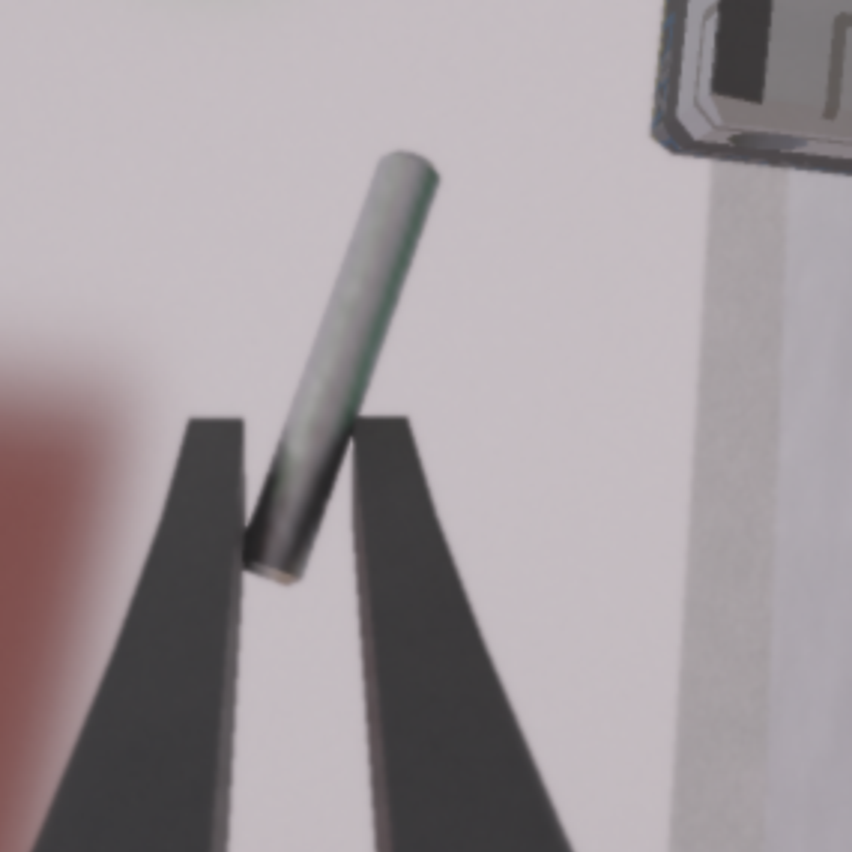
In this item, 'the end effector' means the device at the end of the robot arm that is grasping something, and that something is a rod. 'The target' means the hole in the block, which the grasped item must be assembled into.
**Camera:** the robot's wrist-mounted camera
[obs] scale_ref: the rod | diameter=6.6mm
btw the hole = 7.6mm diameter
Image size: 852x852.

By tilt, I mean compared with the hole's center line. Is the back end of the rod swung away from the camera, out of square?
No
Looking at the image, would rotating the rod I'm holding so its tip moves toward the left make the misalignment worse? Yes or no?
No
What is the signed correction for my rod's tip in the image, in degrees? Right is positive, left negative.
-11°
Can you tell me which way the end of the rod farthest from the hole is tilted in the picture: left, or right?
Left
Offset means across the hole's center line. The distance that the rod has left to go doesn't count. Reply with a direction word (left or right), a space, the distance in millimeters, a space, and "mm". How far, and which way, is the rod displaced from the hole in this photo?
left 34.1 mm
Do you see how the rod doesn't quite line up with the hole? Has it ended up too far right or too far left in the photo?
It's ended up too far left.
